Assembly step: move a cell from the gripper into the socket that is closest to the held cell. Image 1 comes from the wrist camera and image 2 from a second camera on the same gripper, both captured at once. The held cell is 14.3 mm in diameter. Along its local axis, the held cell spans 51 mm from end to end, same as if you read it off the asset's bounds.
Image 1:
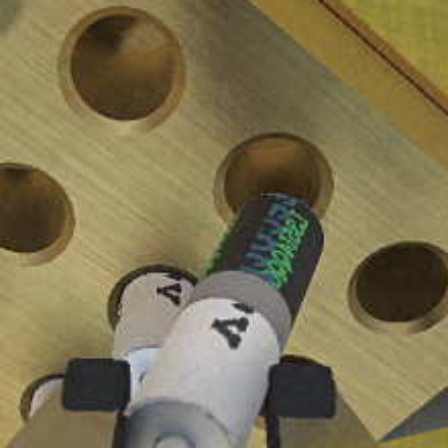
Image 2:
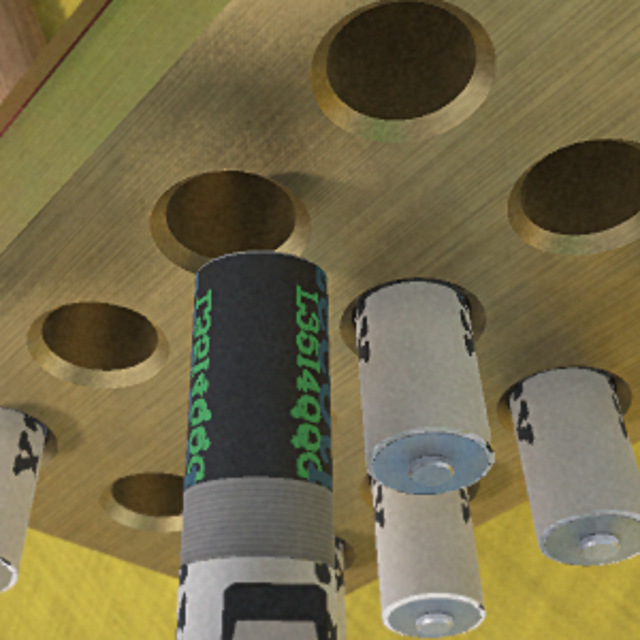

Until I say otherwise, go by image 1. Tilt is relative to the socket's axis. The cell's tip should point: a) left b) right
a

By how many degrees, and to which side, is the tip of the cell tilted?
15.3° to the right

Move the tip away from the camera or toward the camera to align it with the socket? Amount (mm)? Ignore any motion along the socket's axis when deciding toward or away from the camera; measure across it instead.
3.7 mm toward

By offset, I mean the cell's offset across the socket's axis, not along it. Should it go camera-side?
Yes.
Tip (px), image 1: (277, 236)
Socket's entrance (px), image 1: (272, 190)
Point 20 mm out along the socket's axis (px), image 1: (278, 257)
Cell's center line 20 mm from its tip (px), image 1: (243, 307)
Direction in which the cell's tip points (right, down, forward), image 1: [0.32, -0.63, 0.71]
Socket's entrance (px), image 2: (230, 228)
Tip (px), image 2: (261, 277)
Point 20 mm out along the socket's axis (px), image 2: (223, 376)
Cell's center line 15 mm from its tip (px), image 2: (259, 415)
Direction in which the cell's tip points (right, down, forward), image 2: [0.01, -0.84, 0.55]
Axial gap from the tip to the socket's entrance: 7.7 mm
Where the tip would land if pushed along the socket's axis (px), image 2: (262, 225)
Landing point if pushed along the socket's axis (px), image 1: (275, 211)

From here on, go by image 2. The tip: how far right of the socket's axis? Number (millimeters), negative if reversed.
3.6

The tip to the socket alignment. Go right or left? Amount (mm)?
3.6 mm left

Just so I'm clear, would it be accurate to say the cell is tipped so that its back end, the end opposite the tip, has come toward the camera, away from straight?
No

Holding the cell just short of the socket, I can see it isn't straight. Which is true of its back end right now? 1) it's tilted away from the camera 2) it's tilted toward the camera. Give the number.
1
